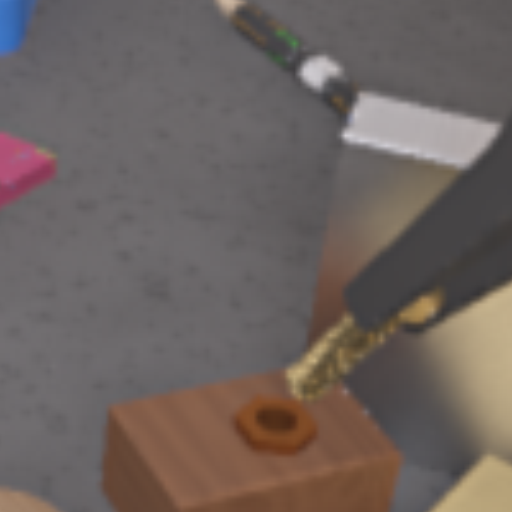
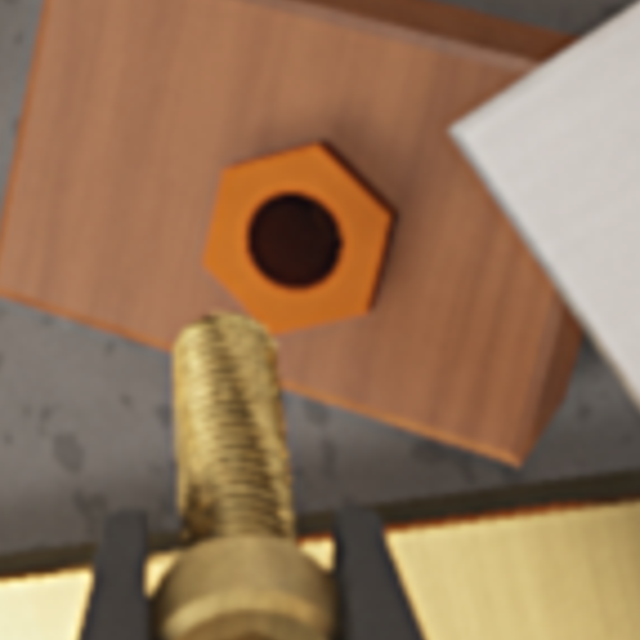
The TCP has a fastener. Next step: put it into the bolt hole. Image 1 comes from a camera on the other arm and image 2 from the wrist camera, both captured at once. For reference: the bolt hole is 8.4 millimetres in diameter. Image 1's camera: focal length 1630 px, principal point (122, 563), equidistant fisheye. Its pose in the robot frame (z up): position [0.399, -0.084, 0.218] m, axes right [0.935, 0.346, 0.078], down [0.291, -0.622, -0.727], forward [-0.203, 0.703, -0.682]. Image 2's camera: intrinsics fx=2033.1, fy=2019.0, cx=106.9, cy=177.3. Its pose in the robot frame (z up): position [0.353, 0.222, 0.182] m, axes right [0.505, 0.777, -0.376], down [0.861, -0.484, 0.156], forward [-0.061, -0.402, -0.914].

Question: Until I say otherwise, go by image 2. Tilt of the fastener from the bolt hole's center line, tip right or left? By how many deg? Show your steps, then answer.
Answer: Tip at (224, 351)
30 mm back along its center line: (245, 630)
If it were straight, that would be at (71, 461)
The difference has a component of 153.3 px right
At about 14.85 px/mm, that's 153.3 / 14.85 = 10.3 mm
Its tail end leans asin(10.3 / 30) = 20° that way, so its tip points left
Final answer: Left, 20°
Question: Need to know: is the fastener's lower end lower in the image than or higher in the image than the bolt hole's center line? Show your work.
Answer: Tip at (224, 351), bolt hole at (293, 241)
Gap along the axis ≈ 12.7 mm
Pushed straight in, it lands at (274, 315)
Its miss has a component of 75.7 px toward the bottom of the picture
Scale that way ≈ 11.84 px/mm
Offset = 75.7 / 11.84 = 6.4 mm
Final answer: Lower
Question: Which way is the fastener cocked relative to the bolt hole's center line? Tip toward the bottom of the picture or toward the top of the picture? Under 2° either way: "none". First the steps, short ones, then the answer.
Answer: Tip at (224, 351)
30 mm back along its center line: (245, 630)
If it were straight, that would be at (71, 461)
The difference has a component of 168.8 px toward the bottom of the picture
At about 14.9 px/mm, that's 168.8 / 14.9 = 11.3 mm
Its tail end leans asin(11.3 / 30) = 22° that way, so its tip points toward the top of the picture
Final answer: Up
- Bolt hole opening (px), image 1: (276, 419)
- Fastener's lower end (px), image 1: (302, 387)
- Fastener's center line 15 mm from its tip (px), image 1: (353, 338)
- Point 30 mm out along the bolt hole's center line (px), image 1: (298, 291)
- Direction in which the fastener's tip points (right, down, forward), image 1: [-0.57, 0.53, 0.63]
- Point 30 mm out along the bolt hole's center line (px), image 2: (165, 321)
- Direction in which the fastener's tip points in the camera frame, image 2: [0.00, -0.53, 0.85]
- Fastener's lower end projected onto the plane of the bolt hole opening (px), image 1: (292, 439)
